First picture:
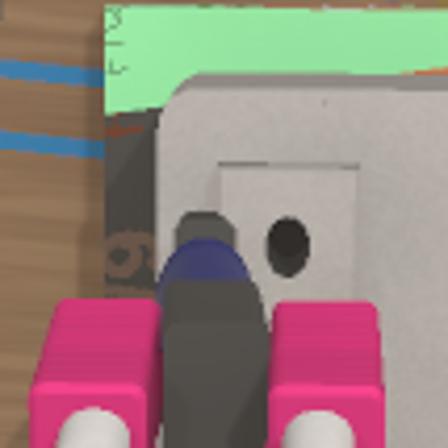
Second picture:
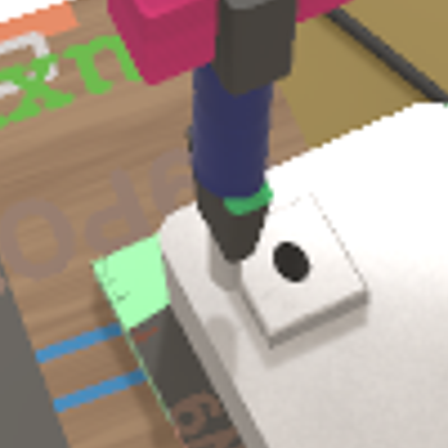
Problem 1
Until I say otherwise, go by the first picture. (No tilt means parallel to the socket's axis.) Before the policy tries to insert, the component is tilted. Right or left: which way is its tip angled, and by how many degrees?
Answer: Left, 4 degrees
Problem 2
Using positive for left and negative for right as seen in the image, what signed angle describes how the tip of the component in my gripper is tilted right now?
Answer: 4°
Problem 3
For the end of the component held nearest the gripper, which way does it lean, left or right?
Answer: right
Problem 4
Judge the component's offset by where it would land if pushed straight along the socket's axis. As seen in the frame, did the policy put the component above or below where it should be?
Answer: Above
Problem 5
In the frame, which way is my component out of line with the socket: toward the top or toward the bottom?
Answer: top
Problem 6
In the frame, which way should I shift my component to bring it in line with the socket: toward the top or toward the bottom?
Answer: bottom
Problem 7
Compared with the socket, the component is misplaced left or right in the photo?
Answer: Left
